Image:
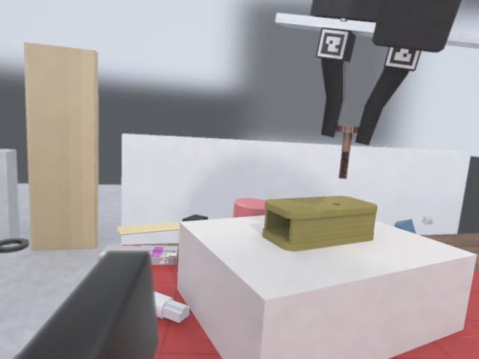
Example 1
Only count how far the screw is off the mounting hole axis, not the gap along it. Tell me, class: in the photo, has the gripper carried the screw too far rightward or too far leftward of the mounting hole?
It has carried it too far rightward.

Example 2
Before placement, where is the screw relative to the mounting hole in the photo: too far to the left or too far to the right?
It's too far to the right.

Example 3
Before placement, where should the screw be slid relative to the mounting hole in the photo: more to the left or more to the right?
It should be slid more to the left.

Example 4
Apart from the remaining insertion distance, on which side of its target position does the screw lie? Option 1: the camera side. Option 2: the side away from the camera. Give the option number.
1
